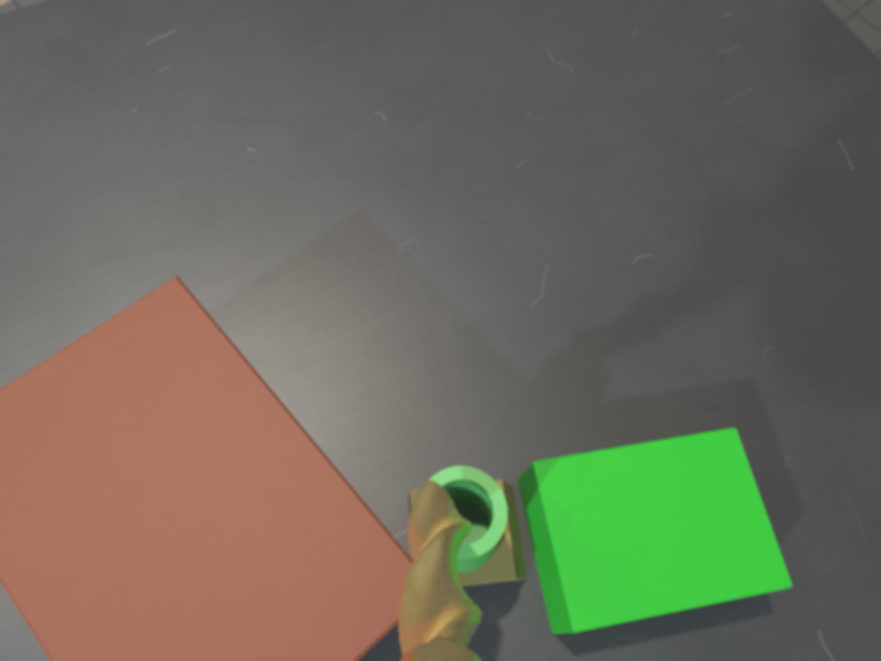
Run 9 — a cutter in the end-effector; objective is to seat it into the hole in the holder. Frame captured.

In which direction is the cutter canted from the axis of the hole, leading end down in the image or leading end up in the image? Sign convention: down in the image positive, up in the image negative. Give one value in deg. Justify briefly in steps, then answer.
Leading end at (440, 506)
30 mm back along its center line: (440, 585)
If it were straight, that would be at (435, 473)
The difference has a component of 108.8 px down in the image
At about 7.11 px/mm, that's 108.8 / 7.11 = 15.3 mm
Its back end leans asin(15.3 / 30) = 31° that way, so its leading end points up in the image
Final answer: -31
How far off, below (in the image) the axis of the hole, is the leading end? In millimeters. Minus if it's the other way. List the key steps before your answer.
Leading end at (440, 506), hole at (461, 511)
Gap along the axis ≈ 9.6 mm
Pushed straight in, it lands at (441, 514)
Its miss has a component of 2.6 px down in the image
Scale that way ≈ 5.14 px/mm
Offset = 2.6 / 5.14 = 0.5 mm
Final answer: 0.5
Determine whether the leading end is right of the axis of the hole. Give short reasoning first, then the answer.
Leading end at (440, 506), hole at (461, 511)
Gap along the axis ≈ 9.6 mm
Pushed straight in, it lands at (441, 514)
Its miss has a component of 19.9 px left
Scale that way ≈ 5.03 px/mm
Offset = 19.9 / 5.03 = 4.0 mm
Final answer: No
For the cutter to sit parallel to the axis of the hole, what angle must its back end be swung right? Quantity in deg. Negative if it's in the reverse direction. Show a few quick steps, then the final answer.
Leading end at (440, 506)
30 mm back along its center line: (440, 585)
If it were straight, that would be at (435, 473)
The difference has a component of 4.7 px right
At about 6.89 px/mm, that's 4.7 / 6.89 = 0.7 mm
Its back end leans asin(0.7 / 30) = 1° that way, so its leading end points left
Final answer: -1
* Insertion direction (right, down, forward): [0.03, 0.39, 0.92]
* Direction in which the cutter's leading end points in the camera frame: [0.00, -0.13, 0.99]
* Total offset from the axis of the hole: 4.0 mm
